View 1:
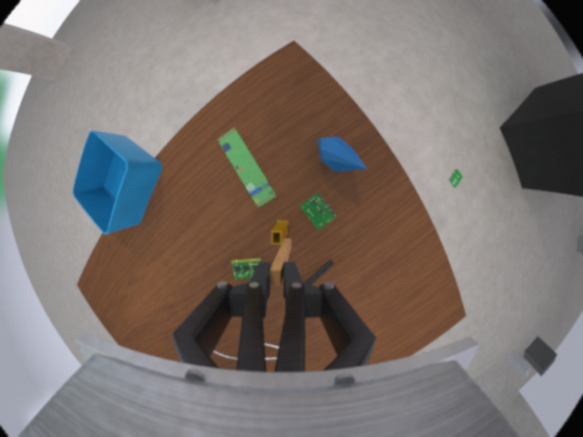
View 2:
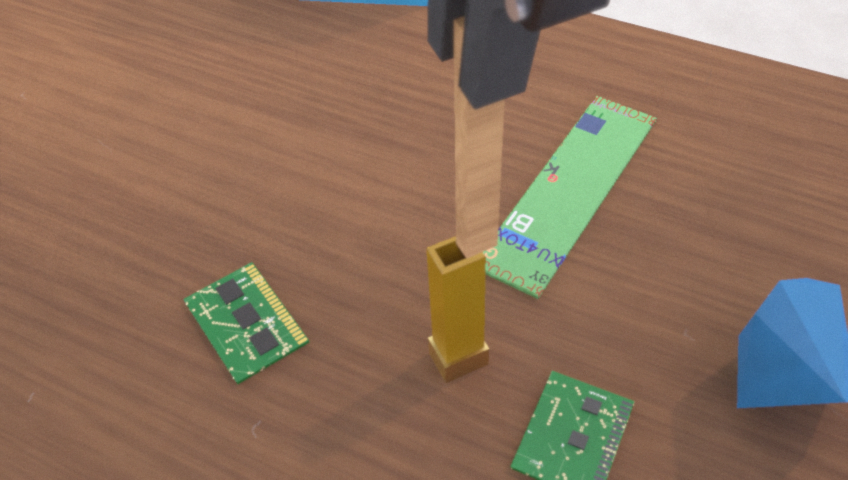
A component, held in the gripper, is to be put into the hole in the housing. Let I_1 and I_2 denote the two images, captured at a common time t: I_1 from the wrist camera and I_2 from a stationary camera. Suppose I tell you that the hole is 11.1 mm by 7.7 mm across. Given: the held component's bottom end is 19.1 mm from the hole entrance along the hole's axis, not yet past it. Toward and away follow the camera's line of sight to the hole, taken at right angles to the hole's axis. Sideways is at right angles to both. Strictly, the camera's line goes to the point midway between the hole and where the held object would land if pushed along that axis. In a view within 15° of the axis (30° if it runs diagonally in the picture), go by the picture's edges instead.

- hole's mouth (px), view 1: (276, 237)
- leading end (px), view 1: (287, 243)
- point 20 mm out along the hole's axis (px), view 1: (273, 243)
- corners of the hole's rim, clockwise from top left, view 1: (272, 232), (280, 232), (280, 243), (272, 242)
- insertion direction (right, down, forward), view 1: [0.12, -0.20, 0.97]
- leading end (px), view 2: (476, 244)
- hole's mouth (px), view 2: (455, 251)
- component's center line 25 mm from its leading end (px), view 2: (477, 185)
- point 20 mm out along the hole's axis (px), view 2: (454, 209)
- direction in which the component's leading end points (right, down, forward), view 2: [0.03, 0.62, 0.78]
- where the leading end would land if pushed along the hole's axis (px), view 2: (476, 283)
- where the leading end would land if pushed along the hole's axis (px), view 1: (289, 238)

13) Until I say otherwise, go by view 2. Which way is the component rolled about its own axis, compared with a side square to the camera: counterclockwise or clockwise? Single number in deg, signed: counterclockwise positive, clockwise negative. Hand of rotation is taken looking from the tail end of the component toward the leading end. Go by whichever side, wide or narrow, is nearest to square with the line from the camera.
29

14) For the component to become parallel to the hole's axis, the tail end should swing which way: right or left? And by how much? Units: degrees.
1° left

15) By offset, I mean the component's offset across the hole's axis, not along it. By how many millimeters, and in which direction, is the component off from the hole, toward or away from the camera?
12.2 mm toward the camera

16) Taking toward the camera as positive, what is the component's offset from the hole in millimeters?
12.2 mm
